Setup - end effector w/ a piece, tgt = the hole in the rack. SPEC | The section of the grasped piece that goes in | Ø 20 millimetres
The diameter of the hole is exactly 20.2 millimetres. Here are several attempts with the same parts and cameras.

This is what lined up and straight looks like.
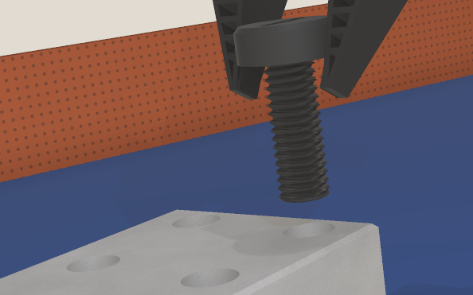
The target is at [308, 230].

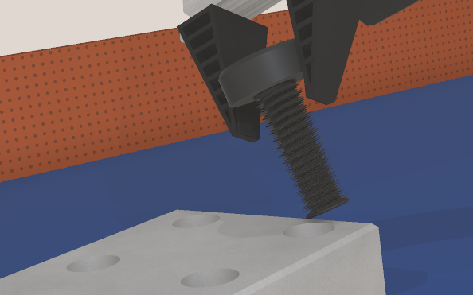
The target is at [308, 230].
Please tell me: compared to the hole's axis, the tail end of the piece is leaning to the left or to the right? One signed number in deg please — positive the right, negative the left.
-17.2

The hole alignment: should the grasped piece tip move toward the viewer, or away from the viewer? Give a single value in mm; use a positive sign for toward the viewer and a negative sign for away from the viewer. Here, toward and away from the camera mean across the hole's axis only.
12.8

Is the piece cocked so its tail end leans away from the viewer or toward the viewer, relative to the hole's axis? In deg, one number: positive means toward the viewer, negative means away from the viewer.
-12.6

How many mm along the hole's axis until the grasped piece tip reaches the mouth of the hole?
3.6 mm

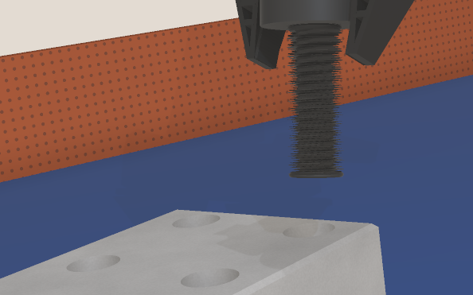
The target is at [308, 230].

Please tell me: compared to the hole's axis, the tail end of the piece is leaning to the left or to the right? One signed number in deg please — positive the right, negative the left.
6.2

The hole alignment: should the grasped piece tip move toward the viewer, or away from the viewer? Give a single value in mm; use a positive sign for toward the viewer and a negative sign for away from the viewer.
-29.3

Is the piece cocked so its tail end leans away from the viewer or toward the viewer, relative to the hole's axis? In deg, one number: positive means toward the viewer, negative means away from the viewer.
-9.4

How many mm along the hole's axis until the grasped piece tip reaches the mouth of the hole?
26.8 mm

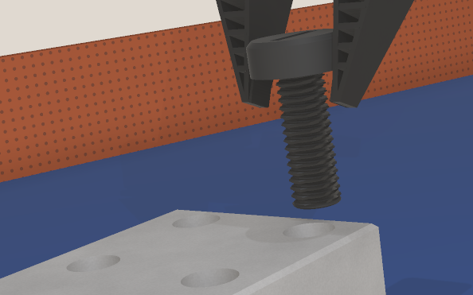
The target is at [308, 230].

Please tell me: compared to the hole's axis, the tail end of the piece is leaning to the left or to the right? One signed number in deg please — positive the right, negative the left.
-1.1

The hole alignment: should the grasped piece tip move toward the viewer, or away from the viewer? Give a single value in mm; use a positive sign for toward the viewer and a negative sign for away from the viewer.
14.2

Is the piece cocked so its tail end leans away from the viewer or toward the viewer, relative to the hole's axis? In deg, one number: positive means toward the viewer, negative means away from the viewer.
0.3

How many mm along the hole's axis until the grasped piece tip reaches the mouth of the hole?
6.7 mm

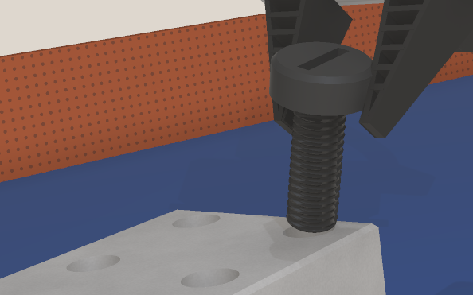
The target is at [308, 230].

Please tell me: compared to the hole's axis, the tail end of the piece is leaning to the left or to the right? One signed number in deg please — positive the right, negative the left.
9.7

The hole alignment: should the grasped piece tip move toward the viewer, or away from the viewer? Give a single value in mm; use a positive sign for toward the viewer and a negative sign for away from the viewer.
1.9

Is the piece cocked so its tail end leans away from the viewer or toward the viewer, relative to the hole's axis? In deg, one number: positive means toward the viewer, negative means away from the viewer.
15.8

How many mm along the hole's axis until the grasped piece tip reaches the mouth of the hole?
3.0 mm
